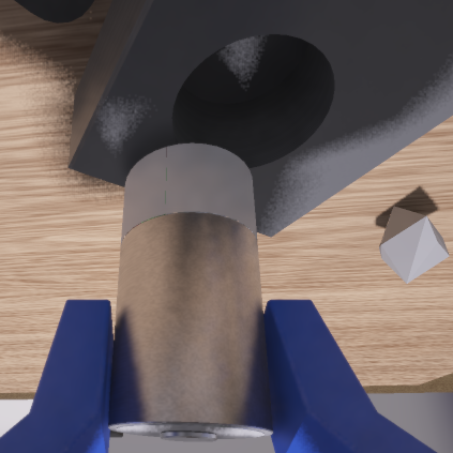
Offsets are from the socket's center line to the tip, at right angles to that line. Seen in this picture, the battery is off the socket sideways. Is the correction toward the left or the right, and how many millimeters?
Toward the right, 15.9 mm

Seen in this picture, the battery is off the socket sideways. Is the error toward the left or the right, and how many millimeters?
Toward the left, 15.9 mm

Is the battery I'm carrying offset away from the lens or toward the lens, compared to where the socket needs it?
It's offset away from the lens.

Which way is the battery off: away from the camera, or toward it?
away

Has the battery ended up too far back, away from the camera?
Yes

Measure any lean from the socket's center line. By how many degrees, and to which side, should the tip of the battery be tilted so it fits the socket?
2° to the left
